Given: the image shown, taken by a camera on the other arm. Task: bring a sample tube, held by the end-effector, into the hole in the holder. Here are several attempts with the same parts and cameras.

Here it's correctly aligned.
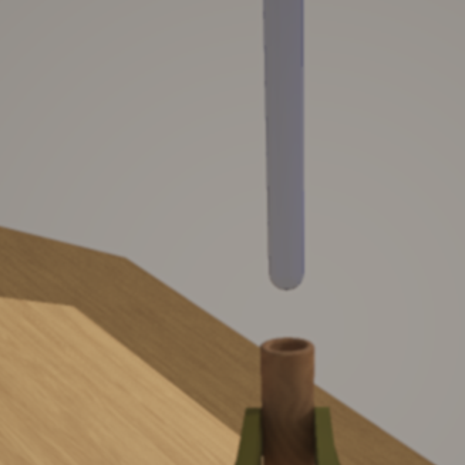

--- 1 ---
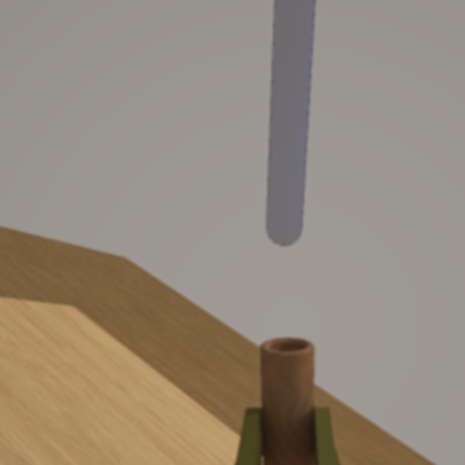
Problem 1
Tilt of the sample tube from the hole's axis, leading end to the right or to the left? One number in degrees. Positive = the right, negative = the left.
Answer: -3
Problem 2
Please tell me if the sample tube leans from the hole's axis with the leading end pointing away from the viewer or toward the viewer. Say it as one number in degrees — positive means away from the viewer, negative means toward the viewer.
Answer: 2
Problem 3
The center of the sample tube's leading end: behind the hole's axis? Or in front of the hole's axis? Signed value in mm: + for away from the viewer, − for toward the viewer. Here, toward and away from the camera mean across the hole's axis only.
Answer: -1.3
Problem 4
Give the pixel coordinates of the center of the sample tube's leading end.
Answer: (283, 245)
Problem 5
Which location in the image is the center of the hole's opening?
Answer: (287, 344)

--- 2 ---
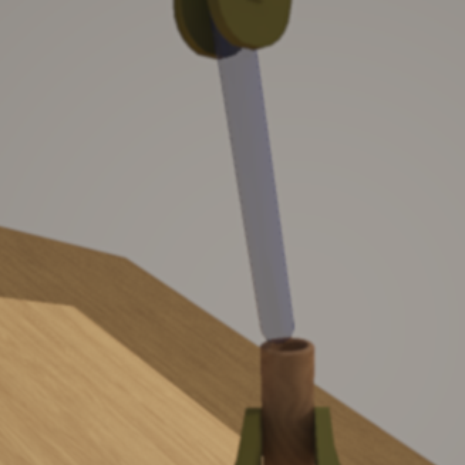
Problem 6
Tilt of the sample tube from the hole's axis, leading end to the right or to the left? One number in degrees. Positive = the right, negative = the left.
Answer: 7
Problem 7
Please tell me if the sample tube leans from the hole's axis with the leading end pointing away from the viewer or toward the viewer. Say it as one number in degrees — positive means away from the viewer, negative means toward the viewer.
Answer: 4
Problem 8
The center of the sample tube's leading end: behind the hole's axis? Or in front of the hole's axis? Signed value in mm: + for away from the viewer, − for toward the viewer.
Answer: 1.2
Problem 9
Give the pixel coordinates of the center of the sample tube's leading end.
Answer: (279, 341)
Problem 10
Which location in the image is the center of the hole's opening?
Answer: (287, 344)

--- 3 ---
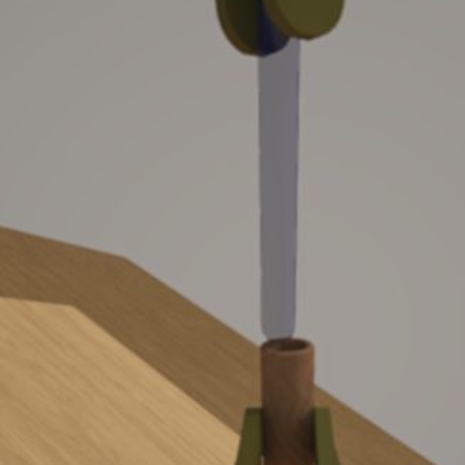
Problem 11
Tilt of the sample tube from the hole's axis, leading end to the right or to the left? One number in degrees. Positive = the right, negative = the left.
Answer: -1
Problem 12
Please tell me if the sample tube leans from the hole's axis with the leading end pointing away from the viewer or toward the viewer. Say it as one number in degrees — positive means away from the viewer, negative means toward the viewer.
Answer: 8
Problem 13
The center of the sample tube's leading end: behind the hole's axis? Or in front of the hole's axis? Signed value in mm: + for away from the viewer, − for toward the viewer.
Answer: 2.5
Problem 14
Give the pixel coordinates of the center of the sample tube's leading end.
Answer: (278, 340)
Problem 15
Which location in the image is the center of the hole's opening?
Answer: (287, 344)

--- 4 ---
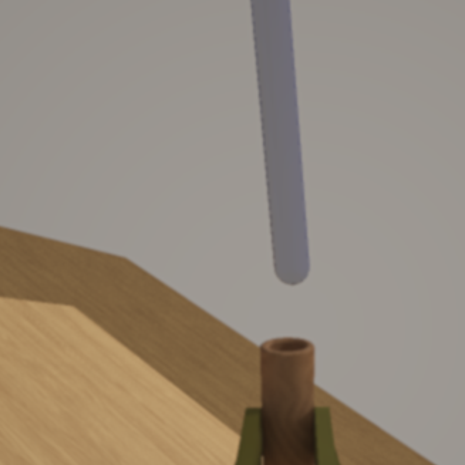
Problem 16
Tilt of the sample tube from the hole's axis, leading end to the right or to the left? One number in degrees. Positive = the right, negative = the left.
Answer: 4
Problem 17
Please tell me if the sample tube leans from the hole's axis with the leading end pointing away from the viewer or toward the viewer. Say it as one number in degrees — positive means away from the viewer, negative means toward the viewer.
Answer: -5
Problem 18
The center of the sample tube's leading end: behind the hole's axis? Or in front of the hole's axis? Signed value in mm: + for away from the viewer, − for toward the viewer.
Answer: -0.2
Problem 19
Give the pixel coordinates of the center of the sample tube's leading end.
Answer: (293, 284)
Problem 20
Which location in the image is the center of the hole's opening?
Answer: (287, 344)

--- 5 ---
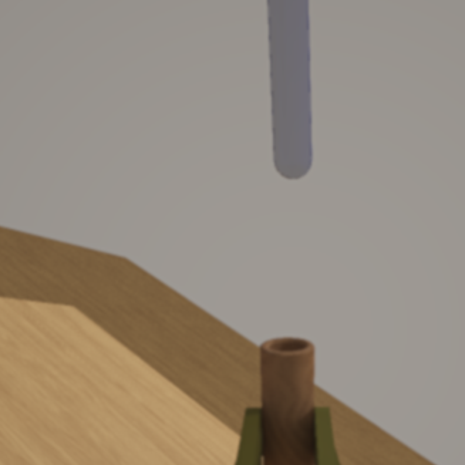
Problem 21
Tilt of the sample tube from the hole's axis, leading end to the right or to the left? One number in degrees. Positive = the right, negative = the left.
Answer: 1
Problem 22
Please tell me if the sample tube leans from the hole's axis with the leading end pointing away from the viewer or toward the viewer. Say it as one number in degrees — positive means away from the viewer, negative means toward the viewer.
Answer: -2
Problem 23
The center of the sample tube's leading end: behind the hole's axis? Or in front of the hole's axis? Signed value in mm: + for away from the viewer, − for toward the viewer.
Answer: -3.2
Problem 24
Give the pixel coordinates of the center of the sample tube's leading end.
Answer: (293, 178)
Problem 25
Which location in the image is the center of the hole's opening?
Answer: (287, 344)

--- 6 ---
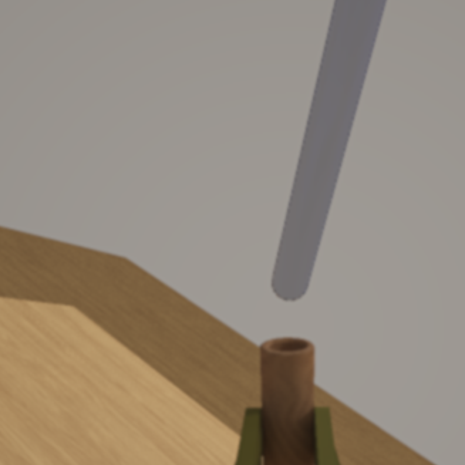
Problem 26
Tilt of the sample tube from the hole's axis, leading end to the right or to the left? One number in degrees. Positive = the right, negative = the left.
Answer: -13
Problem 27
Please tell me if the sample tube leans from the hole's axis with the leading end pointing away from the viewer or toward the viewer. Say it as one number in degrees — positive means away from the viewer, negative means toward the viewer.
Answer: 19
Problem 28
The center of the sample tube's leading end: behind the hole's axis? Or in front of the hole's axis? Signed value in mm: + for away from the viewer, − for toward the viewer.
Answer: -5.3
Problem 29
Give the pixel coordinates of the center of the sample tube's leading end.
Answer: (286, 297)
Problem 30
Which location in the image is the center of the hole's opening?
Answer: (287, 344)

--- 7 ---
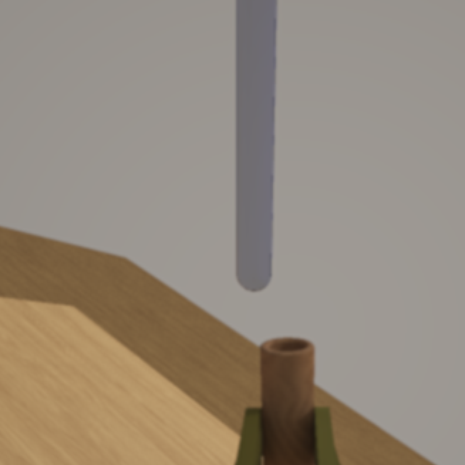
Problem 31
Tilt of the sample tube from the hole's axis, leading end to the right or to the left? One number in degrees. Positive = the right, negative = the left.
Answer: -2
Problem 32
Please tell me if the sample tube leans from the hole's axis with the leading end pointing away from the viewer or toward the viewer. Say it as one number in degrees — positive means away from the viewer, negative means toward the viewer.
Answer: 1
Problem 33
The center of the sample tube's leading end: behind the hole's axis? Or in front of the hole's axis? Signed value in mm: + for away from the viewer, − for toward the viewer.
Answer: 0.6
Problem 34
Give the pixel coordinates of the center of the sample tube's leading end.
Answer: (253, 290)
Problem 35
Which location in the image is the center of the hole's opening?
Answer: (287, 344)
